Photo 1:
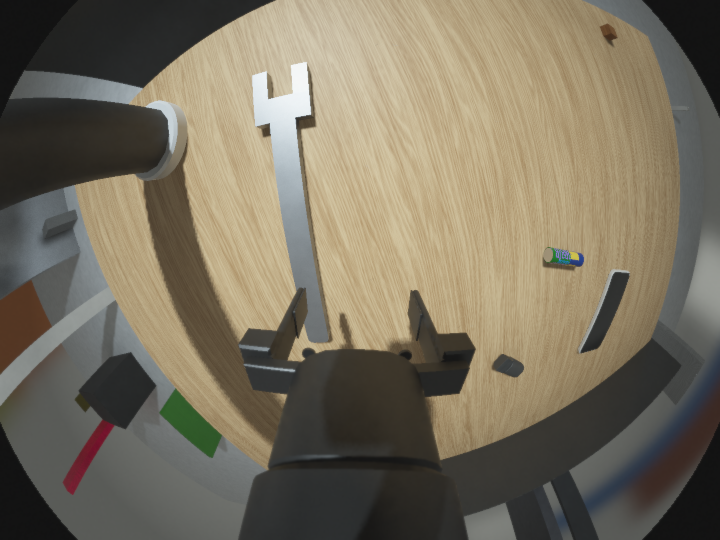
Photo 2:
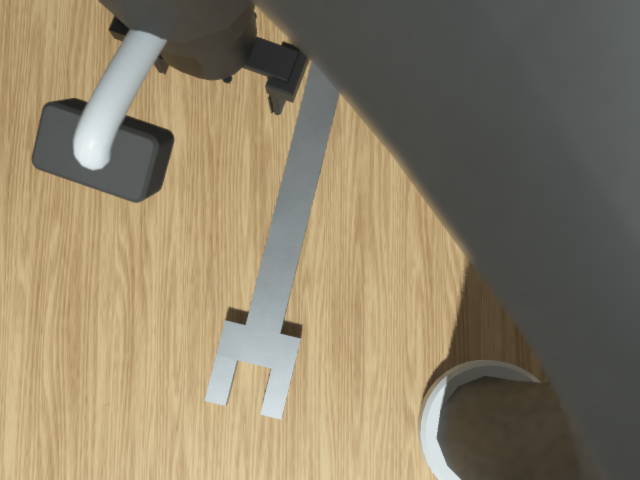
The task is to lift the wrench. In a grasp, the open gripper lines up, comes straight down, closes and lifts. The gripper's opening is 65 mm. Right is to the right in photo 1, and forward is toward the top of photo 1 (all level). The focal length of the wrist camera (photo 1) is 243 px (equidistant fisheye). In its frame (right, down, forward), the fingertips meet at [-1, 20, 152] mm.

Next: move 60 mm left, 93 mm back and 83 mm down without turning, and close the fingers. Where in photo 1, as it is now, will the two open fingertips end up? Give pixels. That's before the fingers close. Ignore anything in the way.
[278, 334] and [334, 337]

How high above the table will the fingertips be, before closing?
3 mm

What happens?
It swings in the fingers, since they grip too far from its center of mass.

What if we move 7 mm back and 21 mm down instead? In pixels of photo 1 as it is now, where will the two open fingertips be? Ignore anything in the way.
[313, 294] and [402, 295]

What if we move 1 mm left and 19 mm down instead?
[310, 287] and [402, 289]

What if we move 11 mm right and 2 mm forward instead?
[324, 297] and [426, 299]

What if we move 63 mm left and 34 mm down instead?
[242, 278] and [318, 280]

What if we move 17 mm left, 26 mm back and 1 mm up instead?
[287, 333] and [381, 336]

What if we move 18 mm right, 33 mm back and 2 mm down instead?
[338, 339] and [428, 339]

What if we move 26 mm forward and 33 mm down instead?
[313, 246] and [403, 248]

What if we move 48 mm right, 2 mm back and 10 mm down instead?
[381, 296] and [470, 296]
